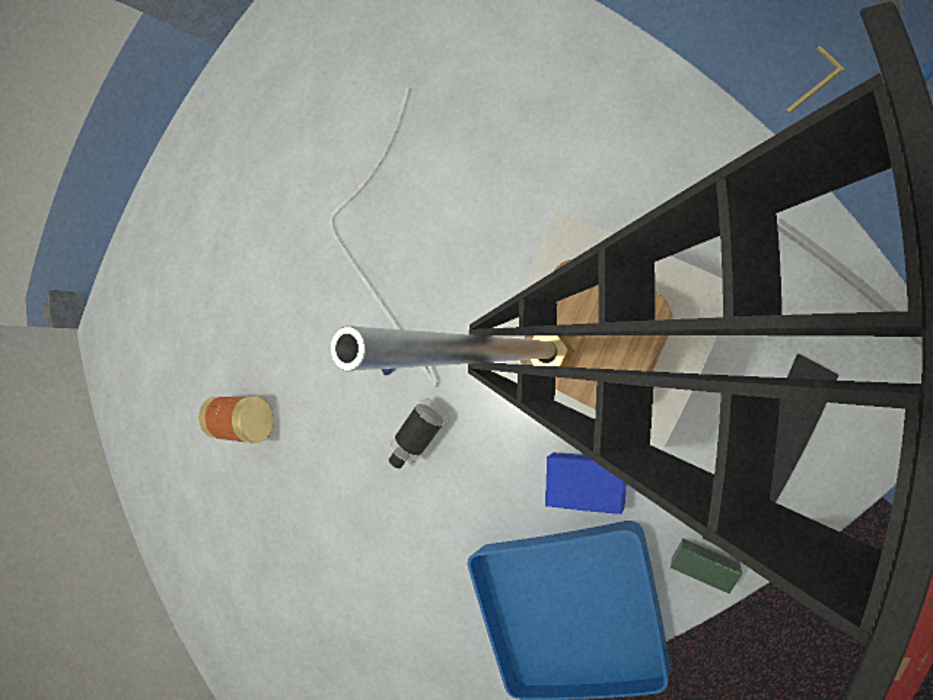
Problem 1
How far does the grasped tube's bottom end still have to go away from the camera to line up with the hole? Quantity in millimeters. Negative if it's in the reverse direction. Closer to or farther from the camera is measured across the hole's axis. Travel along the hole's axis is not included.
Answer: 0.3
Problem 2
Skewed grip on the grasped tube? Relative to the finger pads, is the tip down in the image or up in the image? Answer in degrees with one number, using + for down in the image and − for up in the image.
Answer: 0
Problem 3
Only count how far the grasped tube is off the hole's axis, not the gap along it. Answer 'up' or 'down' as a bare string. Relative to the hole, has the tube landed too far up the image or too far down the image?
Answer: up
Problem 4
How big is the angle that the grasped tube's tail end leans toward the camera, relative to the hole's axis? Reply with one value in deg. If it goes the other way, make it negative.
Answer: 3
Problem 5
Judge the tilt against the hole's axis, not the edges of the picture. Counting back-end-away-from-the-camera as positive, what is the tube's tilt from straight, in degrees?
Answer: -3 degrees
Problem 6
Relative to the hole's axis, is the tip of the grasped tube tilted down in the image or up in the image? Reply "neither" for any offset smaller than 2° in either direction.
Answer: neither
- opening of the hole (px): [546, 352]
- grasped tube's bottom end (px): [546, 349]
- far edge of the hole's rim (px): [535, 351]
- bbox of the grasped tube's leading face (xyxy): [538, 340, 555, 358]
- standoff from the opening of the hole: 0.3 mm
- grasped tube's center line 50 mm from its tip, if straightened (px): [500, 346]
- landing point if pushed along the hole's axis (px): [547, 349]
